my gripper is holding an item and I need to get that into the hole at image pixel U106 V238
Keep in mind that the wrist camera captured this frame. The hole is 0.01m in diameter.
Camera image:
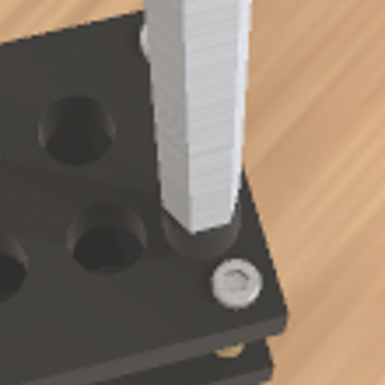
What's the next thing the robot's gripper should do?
Swing the item's top 2° right and 2° away from the camera, pivoting on its lower end. Move the item 12.0 mm left. Then push it straight in.
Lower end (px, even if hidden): (201, 226)
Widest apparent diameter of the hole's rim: 78 px
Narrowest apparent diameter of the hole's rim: 73 px
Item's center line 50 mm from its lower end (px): (199, 37)
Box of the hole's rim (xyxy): [67, 202, 145, 274]
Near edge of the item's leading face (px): (202, 254)
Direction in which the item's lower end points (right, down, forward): [0.00, 0.22, 0.98]
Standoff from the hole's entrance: 4.8 mm
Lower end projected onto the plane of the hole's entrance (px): (200, 240)
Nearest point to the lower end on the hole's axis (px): (105, 223)
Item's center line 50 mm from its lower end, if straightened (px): (218, 15)
